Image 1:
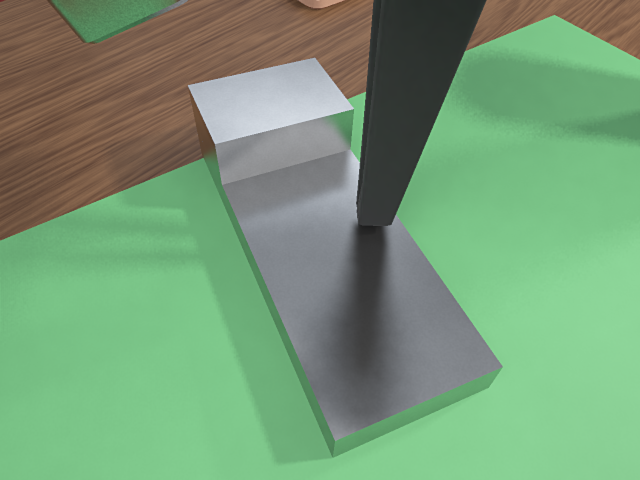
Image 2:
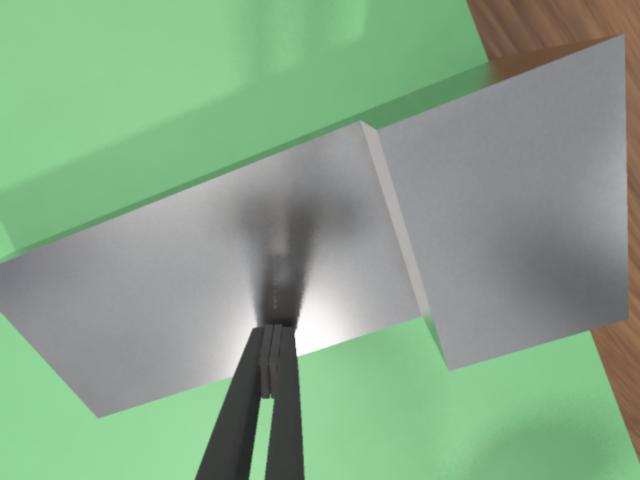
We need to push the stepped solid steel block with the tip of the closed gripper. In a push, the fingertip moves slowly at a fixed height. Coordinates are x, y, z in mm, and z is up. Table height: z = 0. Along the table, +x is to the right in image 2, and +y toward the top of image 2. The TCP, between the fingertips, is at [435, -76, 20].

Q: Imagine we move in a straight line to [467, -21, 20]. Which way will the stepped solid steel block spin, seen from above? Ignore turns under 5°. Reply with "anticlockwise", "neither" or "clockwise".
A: neither
